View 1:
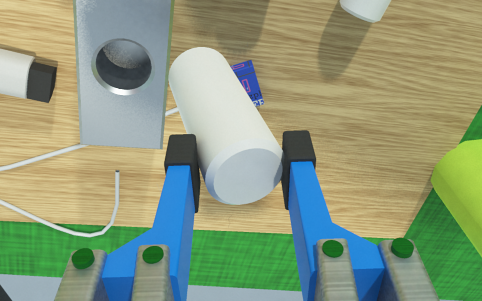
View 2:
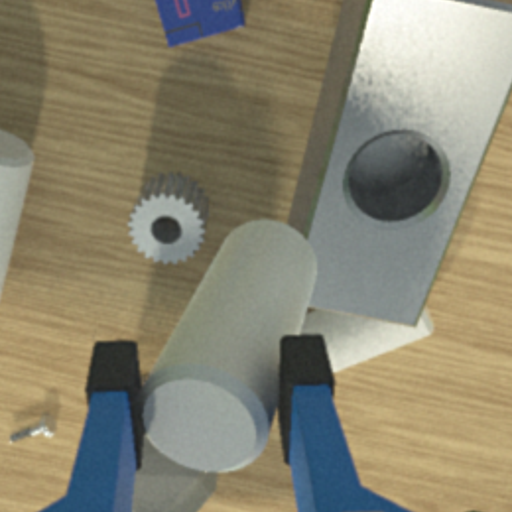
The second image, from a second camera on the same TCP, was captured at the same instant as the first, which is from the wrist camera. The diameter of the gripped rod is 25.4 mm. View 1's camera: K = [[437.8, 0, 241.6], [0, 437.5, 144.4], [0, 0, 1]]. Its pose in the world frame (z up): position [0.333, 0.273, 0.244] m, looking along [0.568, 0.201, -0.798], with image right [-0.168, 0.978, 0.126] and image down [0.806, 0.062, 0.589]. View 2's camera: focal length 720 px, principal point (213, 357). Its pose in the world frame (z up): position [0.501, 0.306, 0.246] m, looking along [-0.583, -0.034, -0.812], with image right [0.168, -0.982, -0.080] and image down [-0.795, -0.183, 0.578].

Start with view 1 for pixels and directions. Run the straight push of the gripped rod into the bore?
Not yet. Swing the gripped rod's tail end 10.0 degrees left, pivoting on its tip. Shift the gripped rod 32.5 mm left and 15.9 mm away from the camera. Then push it straight in.

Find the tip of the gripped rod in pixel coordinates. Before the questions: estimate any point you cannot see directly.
(198, 73)

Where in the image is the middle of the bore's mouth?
(123, 67)

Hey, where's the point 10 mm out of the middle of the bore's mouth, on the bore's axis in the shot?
(121, 77)

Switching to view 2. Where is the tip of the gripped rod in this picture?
(268, 262)

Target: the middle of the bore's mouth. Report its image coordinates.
(396, 182)

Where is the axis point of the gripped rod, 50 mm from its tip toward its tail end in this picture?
(221, 373)

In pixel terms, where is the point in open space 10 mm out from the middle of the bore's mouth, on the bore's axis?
(400, 196)

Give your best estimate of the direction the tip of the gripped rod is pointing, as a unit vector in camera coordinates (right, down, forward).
[0.25, -0.55, 0.80]

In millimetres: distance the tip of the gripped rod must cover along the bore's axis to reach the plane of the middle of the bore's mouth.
31.3 mm

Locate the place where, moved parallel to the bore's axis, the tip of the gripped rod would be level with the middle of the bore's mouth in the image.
(270, 212)

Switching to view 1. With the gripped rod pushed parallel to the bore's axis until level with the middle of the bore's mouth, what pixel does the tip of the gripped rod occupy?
(195, 43)

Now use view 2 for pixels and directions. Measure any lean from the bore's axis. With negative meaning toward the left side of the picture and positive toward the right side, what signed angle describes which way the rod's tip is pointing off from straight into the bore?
+9.6°
